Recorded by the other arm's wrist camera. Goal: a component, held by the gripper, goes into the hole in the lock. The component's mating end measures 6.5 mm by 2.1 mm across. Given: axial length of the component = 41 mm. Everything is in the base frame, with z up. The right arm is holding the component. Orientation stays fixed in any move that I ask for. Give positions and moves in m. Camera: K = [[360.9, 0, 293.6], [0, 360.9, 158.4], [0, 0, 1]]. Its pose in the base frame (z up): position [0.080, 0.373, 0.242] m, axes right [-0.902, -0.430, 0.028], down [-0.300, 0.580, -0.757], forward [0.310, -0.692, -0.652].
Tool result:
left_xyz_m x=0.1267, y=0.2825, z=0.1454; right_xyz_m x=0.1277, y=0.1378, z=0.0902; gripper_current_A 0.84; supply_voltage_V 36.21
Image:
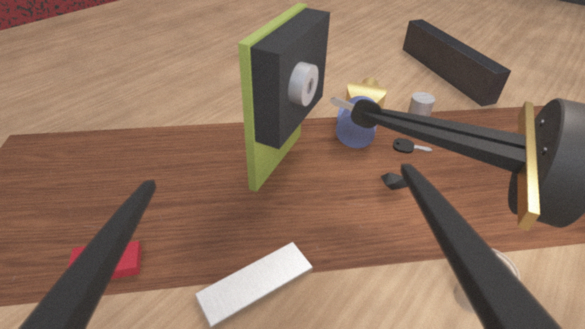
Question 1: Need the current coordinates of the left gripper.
x=0.1267, y=0.2825, z=0.1454
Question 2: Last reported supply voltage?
36.21 V
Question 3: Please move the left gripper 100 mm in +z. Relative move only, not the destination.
x=0.0000, y=0.0000, z=0.1000
